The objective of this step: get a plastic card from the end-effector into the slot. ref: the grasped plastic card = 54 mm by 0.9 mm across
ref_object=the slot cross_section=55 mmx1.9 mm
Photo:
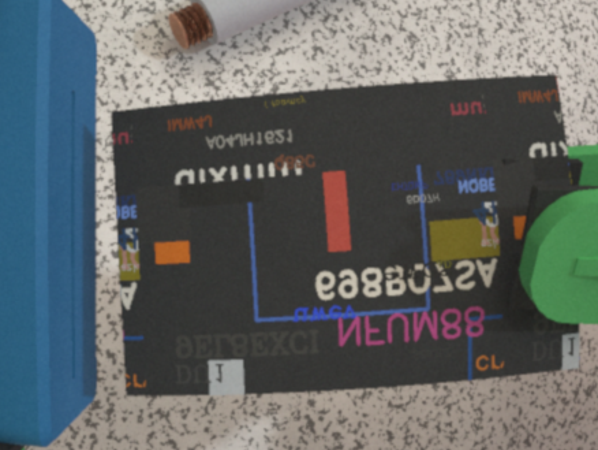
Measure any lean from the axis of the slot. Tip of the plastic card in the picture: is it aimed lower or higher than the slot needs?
lower

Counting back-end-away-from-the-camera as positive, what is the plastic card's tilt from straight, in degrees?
-4 degrees

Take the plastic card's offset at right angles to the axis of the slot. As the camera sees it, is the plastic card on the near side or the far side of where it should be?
the far side

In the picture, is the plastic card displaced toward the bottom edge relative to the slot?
Yes

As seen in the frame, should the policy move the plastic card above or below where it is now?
Above
